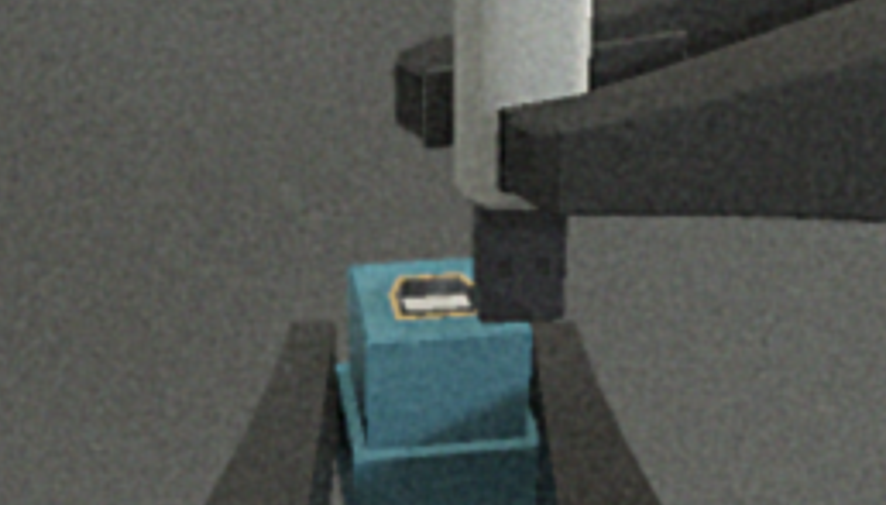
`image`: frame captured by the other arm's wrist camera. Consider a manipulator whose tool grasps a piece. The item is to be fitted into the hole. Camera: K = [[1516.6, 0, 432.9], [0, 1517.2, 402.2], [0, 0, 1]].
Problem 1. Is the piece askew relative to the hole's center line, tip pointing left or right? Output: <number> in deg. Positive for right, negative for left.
1.2
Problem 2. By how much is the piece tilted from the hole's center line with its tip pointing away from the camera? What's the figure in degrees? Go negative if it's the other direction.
-5.2
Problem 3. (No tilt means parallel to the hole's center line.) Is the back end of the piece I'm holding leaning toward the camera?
No.
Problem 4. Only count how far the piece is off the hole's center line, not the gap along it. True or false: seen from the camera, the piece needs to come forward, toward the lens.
False
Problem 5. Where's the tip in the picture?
(514, 307)
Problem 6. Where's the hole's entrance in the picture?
(436, 295)
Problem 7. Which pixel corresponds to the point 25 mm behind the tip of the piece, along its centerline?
(520, 48)
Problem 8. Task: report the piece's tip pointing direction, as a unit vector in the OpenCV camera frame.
[0.00, 0.88, 0.47]
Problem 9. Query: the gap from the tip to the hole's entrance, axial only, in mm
3.8 mm
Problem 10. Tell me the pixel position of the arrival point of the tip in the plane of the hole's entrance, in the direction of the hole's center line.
(512, 341)
